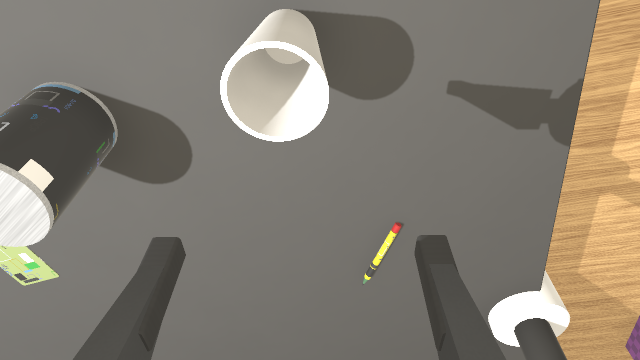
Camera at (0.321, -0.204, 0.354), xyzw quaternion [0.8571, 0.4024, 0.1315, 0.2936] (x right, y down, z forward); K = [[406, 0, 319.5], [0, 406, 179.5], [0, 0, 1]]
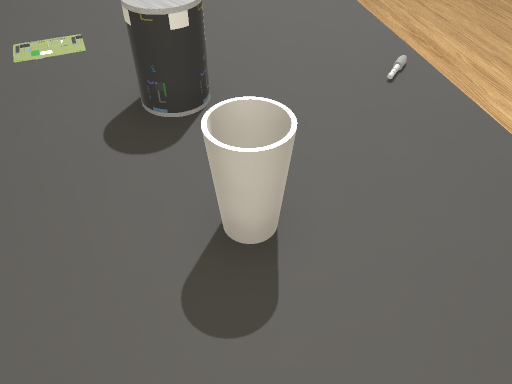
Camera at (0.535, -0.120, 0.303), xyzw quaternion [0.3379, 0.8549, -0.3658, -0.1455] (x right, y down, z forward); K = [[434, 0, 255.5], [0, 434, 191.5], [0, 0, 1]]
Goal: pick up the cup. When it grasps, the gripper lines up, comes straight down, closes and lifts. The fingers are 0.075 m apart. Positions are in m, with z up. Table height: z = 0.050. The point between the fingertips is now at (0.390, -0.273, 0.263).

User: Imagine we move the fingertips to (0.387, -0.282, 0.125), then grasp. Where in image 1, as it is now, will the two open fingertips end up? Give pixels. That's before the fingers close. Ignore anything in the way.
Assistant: (232, 81) and (357, 78)

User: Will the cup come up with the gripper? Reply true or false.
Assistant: false
